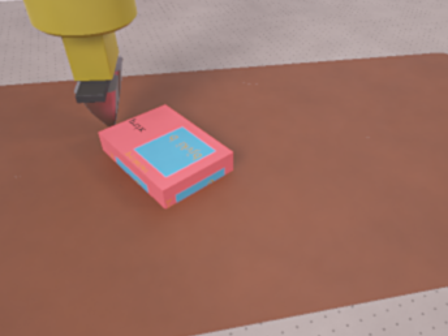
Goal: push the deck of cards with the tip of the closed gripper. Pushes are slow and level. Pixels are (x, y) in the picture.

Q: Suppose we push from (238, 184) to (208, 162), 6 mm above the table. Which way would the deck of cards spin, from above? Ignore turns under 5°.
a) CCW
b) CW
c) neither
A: a
